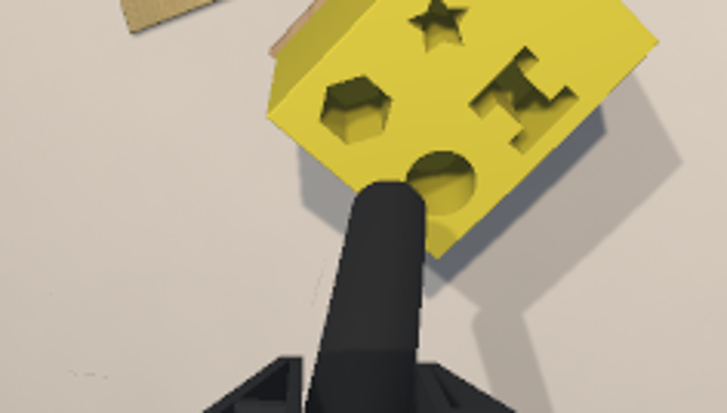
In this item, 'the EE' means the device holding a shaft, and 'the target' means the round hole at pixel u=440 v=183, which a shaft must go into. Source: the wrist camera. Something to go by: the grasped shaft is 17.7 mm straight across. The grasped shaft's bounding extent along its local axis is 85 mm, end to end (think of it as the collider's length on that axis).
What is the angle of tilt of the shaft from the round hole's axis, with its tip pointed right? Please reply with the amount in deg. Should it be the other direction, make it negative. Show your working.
Tip at (389, 213)
50 mm back along its center line: (371, 334)
If it were straight, that would be at (403, 334)
The difference has a component of 31.9 px left
At about 5.43 px/mm, that's 31.9 / 5.43 = 5.9 mm
Its back end leans asin(5.9 / 50) = 7° that way, so its tip points right
=> 7
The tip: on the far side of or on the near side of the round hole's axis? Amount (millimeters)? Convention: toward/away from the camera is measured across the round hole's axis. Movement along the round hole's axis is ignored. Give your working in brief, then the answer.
Tip at (389, 213), round hole at (440, 183)
Gap along the axis ≈ 21.5 mm
Pushed straight in, it lands at (384, 175)
Its miss has a component of 19.1 px to the near side
Scale that way ≈ 3.55 px/mm
Offset = 19.1 / 3.55 = 5.4 mm
=> 5.4 mm to the near side
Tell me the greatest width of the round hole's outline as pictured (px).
72
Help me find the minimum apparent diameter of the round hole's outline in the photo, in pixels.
64
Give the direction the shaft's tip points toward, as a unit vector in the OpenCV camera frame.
[0.19, -0.24, 0.95]
